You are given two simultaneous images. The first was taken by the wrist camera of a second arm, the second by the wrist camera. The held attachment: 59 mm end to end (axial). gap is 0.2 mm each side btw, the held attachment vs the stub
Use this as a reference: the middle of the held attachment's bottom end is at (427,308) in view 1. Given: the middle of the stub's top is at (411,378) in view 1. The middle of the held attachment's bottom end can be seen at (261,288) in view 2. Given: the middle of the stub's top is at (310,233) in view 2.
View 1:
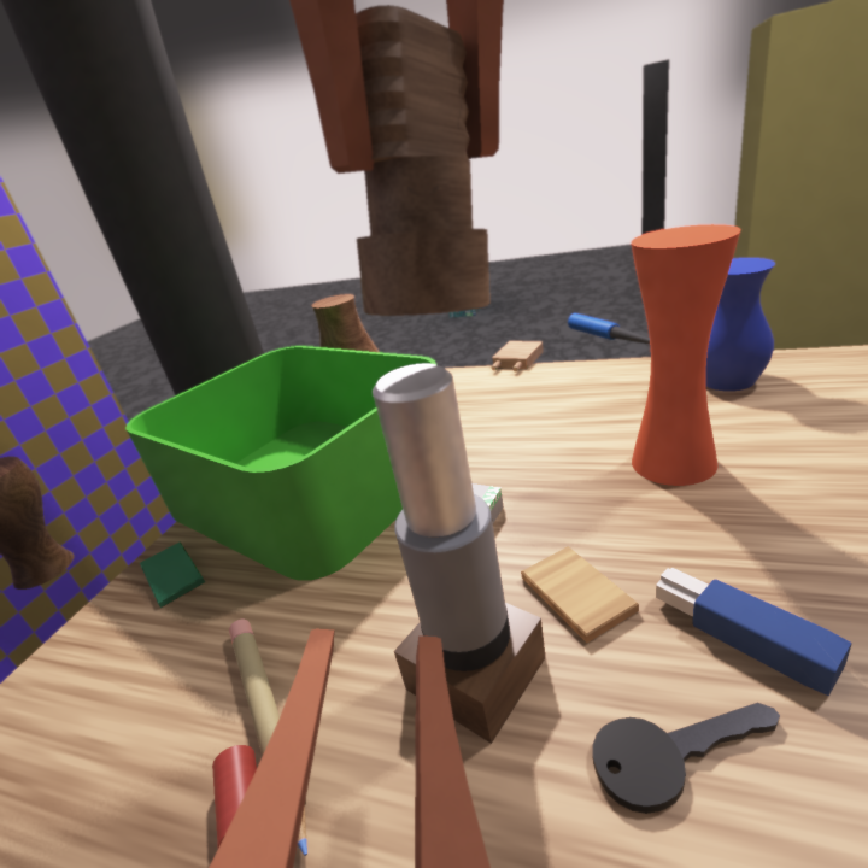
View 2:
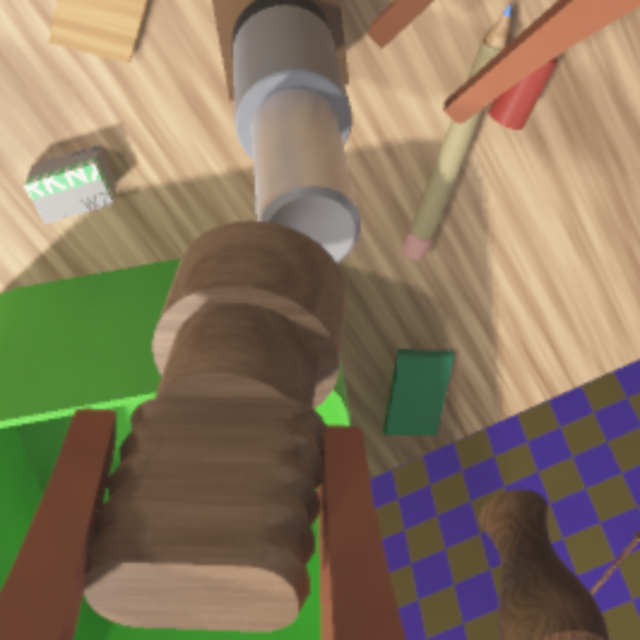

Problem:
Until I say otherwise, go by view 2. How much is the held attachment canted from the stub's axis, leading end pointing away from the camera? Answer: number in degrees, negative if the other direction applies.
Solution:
-2

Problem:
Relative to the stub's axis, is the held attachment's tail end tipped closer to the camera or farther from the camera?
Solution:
Farther

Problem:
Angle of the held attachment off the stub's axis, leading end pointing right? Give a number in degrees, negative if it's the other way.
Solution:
12

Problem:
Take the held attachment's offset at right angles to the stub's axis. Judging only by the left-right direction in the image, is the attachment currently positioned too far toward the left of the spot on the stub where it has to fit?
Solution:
Yes

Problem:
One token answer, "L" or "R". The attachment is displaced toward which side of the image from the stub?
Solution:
L
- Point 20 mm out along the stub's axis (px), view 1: (394,300)
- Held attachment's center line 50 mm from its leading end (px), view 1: (411,77)
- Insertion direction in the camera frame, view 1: [0.18, 0.86, 0.47]
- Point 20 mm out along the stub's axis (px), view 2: (320,299)
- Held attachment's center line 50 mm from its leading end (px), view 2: (203,535)
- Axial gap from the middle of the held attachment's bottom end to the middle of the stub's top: 15 mm
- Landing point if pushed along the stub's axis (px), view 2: (258,239)
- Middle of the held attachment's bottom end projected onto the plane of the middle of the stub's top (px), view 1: (437,362)
